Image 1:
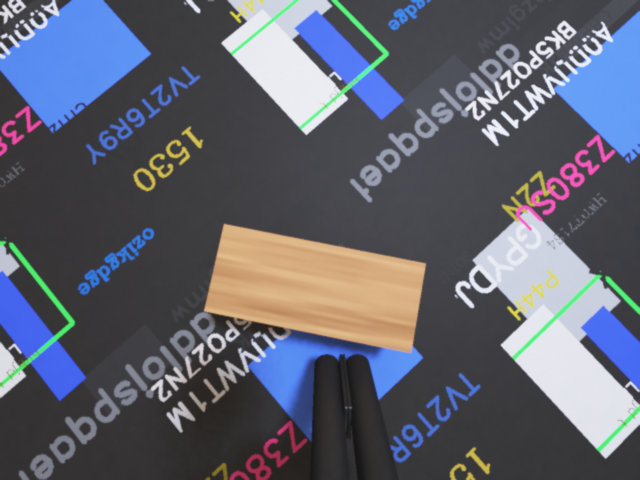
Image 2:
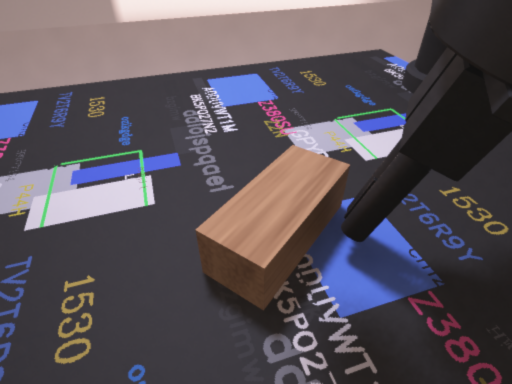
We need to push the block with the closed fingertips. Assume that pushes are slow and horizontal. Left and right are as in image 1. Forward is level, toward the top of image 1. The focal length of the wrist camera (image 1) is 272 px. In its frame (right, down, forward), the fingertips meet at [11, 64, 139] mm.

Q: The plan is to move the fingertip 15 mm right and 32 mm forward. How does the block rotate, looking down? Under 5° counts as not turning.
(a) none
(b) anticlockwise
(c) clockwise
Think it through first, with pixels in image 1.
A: The push goes from [341, 366] to [369, 302].
In image 1, it goes mostly up.
The center of mass is at [316, 284].
The push's line passes right of the center of mass.
Pushing up, right of the center of mass, turns it counterclockwise.
Answer: b
